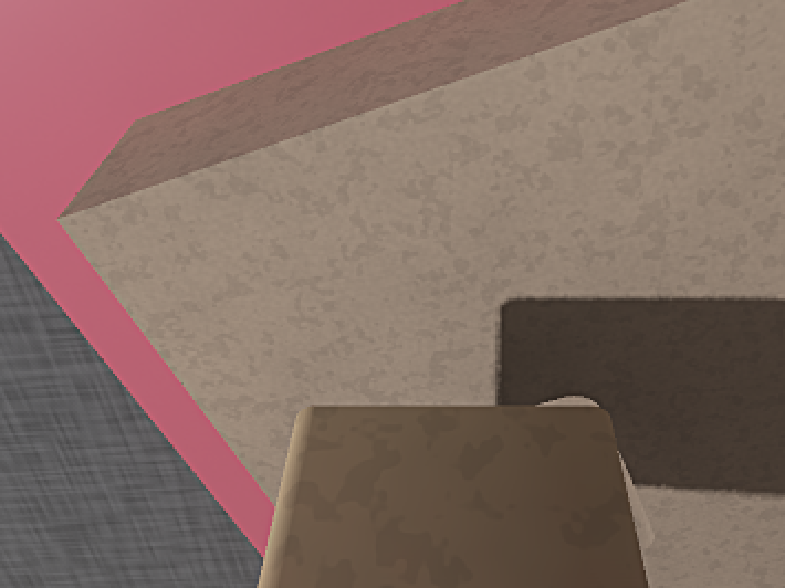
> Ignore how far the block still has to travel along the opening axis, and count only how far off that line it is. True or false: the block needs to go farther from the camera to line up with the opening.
True

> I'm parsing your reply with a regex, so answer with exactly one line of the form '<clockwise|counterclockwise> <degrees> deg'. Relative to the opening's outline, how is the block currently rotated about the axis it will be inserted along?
clockwise 21 deg

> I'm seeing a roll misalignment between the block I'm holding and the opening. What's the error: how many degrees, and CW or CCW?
21° CW

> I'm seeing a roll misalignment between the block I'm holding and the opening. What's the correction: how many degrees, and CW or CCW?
21° CCW

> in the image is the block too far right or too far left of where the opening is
too far left

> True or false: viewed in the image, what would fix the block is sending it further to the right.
True

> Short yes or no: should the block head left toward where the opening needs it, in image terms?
No
